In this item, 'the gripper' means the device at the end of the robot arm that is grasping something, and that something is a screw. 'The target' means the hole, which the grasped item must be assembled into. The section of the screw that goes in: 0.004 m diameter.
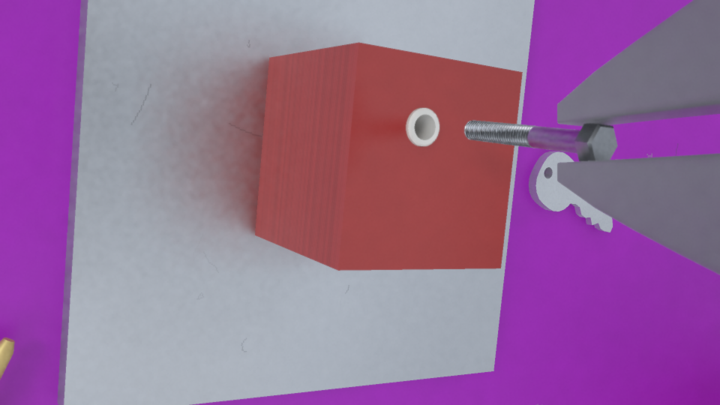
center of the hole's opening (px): (425, 127)
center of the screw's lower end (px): (471, 130)
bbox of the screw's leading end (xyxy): [463, 119, 479, 140]
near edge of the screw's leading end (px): (463, 129)
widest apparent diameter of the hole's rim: 26 px
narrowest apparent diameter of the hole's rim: 21 px
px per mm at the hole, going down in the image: 4.8
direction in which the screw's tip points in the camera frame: [-0.51, -0.16, 0.84]
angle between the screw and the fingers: 10°
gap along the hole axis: 11.3 mm
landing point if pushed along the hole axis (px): (437, 128)
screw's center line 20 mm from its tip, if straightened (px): (544, 132)
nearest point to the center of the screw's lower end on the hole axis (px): (458, 128)

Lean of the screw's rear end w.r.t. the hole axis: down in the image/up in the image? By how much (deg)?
3° down

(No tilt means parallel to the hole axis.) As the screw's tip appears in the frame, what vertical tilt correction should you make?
Tip tilted down

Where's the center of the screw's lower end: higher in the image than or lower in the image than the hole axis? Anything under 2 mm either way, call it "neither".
neither

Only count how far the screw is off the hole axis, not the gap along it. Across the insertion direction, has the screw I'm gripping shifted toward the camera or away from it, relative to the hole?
It has shifted away from the camera.

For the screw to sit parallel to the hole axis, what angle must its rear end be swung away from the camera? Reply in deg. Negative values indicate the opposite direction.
-1
